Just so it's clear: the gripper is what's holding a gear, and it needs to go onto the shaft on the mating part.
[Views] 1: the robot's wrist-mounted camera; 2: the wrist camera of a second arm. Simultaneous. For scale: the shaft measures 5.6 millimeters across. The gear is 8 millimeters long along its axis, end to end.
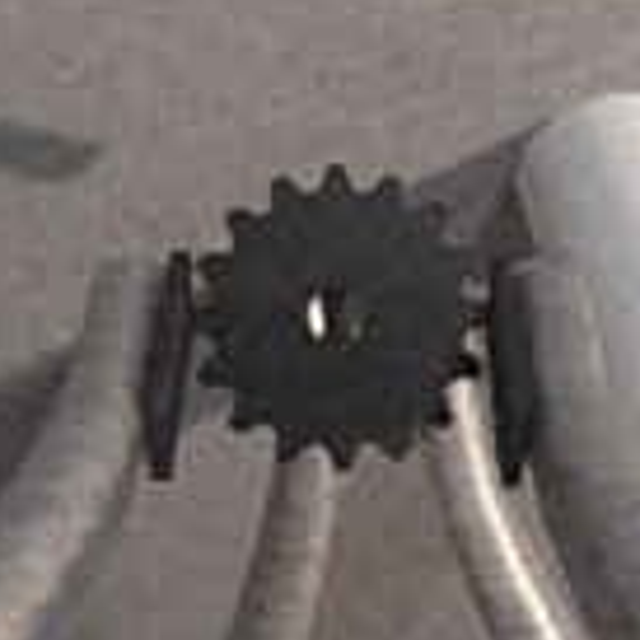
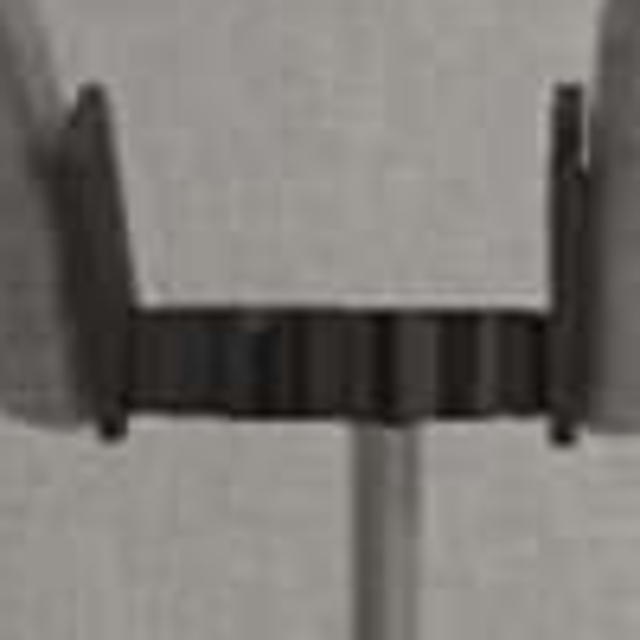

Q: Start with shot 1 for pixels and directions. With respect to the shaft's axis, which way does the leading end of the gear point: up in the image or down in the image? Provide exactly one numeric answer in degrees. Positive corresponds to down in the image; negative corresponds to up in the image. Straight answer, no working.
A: 1.2
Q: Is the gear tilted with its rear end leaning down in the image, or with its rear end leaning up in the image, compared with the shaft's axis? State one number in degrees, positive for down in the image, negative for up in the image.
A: -1.2
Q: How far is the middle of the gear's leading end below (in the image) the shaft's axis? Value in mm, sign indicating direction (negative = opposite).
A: 0.7
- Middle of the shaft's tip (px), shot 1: (371, 305)
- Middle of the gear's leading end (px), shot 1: (339, 312)
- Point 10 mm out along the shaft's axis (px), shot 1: (373, 313)
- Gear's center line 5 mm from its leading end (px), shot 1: (339, 316)
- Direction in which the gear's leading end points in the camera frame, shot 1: [0.00, 0.02, 1.00]
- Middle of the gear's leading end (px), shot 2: (338, 415)
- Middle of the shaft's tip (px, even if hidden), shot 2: (386, 421)
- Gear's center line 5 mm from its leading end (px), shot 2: (339, 347)
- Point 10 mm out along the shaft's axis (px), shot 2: (387, 284)
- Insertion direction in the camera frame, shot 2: [-0.01, 0.99, 0.16]
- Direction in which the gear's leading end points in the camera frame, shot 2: [-0.01, 0.99, 0.14]
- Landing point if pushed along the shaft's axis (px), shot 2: (338, 421)
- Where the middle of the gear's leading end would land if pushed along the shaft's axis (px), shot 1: (339, 312)
